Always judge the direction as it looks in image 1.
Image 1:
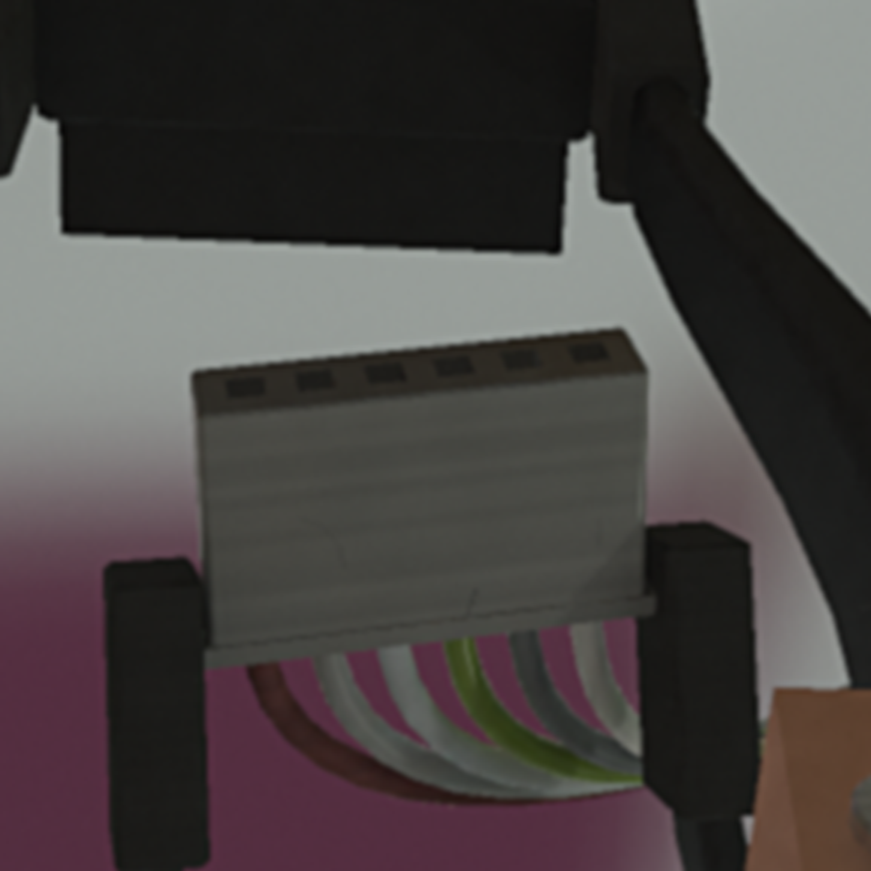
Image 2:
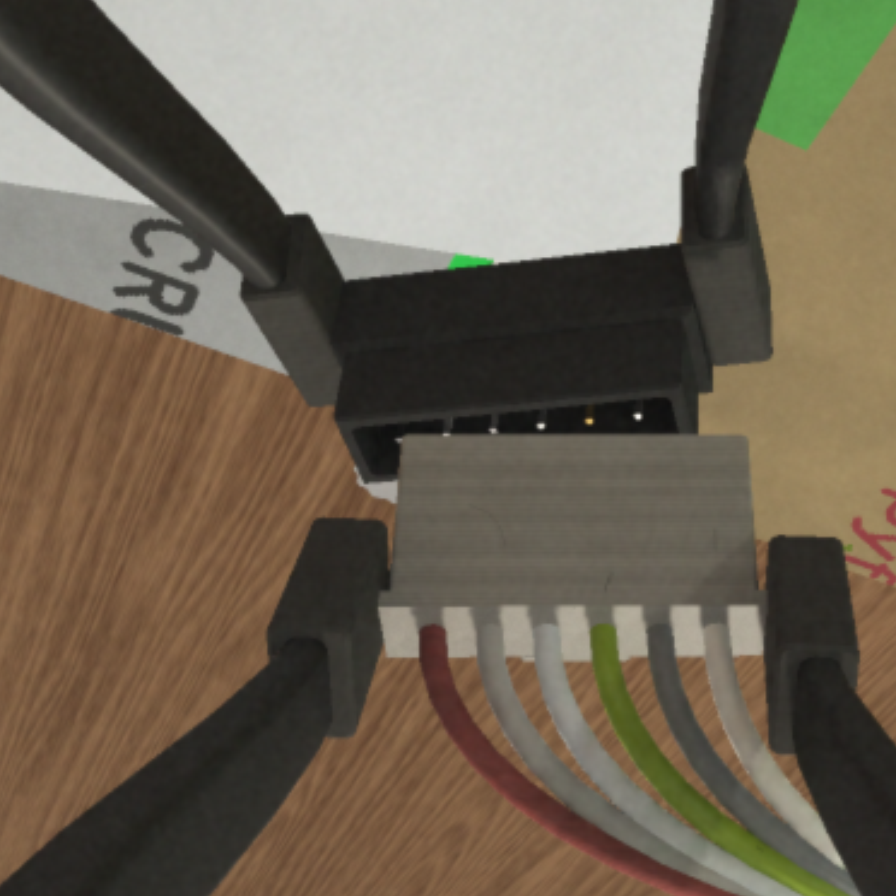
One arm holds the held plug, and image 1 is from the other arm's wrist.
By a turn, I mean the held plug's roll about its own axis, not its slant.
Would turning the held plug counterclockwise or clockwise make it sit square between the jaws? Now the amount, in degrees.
0 degrees
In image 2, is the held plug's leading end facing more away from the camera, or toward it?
away
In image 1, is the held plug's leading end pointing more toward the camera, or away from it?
toward
